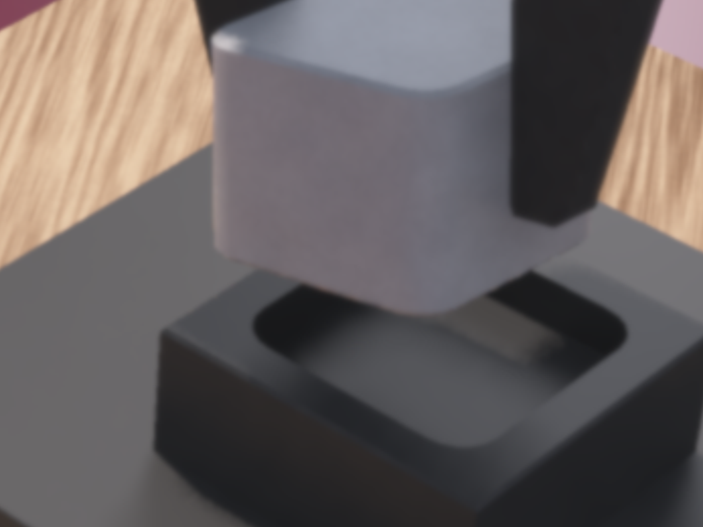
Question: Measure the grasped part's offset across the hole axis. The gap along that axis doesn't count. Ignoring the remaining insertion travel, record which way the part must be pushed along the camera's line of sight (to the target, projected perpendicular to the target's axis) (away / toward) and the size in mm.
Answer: Away, 3.1 mm

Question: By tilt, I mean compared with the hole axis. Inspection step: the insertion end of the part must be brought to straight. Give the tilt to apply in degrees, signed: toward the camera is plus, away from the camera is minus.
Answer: -12°

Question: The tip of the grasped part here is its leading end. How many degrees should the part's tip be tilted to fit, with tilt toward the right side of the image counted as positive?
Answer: -5°

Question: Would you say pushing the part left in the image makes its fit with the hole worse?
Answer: Yes
